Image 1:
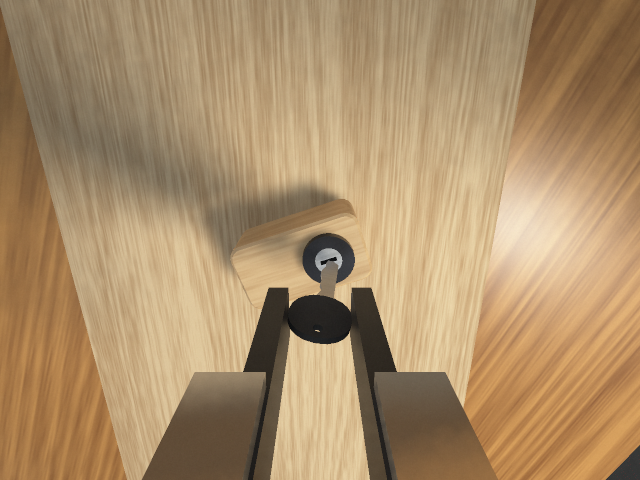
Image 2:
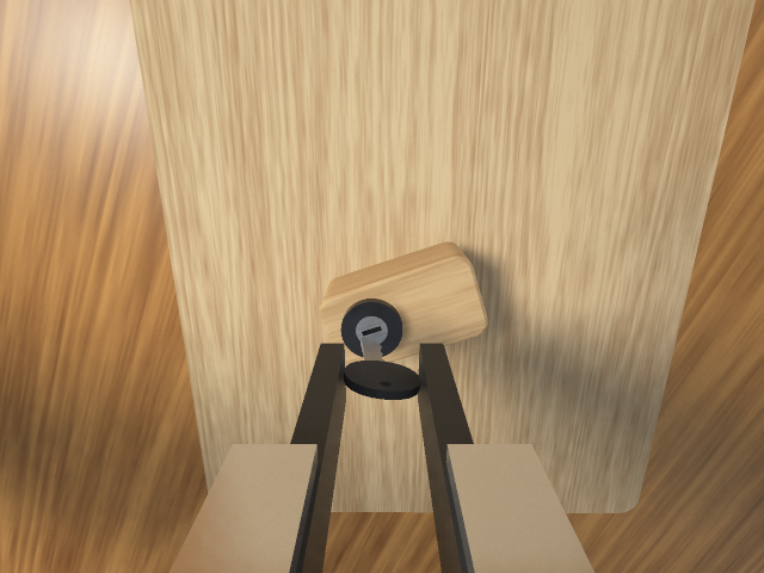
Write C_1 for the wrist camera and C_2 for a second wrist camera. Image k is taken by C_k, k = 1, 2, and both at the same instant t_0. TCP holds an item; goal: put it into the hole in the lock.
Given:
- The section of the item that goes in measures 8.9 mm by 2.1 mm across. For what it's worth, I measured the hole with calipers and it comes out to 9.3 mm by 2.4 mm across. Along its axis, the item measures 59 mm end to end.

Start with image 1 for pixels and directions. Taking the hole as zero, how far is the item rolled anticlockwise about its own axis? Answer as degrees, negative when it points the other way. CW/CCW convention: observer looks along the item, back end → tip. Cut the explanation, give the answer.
-27
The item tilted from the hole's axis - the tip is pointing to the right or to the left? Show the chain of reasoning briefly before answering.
Tip at x=330, y=262
50 mm back along its center line: x=318, y=324
If it were straight, that would be at x=334, y=313
The difference has a component of 17.2 px to the left
At about 2.47 px/mm, that's 17.2 / 2.47 = 7.0 mm
Its back end leans asin(7.0 / 50) = 8° that way, so its tip points to the right
So: right
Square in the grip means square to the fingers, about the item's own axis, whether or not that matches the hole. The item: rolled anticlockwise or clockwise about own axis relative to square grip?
clockwise
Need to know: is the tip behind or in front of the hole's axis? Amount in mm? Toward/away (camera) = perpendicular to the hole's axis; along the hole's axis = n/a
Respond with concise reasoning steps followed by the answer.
Image 1: tip at x=330, y=262, hole at x=328, y=260
Image 2: tip at x=369, y=338, hole at x=371, y=331
Let g be the gap along the axis, d the offset away from image 1's camera, and s the offset to the right in image 1
s ≈ 0.9 mm
In image 1 it looks 0.9 mm out along the axis: 0.4 g + 0.92 d - 0.01 s = 0.9
In image 2 it looks 3.5 mm out along the axis: 0.41 g - 0.9 d + 0.14 s = 3.5
Solving: g = 5.3 mm, d = -1.3 mm
So: in front, 1.3 mm
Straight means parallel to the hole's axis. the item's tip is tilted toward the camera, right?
yes
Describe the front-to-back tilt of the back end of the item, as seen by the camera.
Leaning away from the camera
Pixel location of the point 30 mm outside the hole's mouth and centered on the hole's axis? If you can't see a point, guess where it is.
x=330, y=286
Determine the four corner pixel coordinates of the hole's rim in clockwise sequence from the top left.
x=320, y=261, x=336, y=256, x=337, y=260, x=321, y=265
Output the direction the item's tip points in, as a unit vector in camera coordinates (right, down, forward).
[0.12, -0.45, 0.88]
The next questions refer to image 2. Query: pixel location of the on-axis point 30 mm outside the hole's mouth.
x=369, y=361
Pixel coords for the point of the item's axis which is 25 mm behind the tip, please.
x=375, y=358
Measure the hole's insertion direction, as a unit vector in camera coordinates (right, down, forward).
[0.01, -0.31, 0.95]
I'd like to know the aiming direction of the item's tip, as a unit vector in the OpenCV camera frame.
[-0.12, -0.19, 0.97]
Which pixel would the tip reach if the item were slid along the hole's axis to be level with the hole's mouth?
x=370, y=333
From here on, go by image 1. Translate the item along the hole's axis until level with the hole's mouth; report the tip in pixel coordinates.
x=330, y=258
